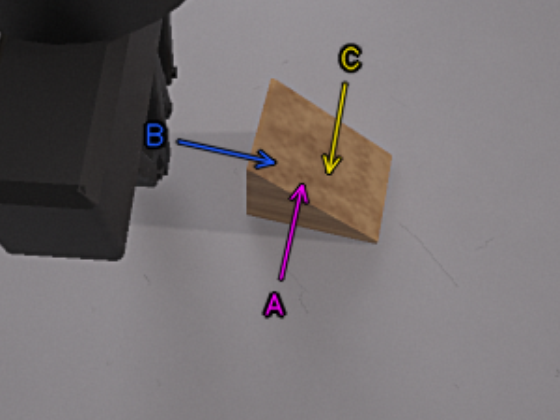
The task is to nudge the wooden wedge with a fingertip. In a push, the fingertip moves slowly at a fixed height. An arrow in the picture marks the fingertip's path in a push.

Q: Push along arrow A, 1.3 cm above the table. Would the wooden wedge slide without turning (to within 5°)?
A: Yes
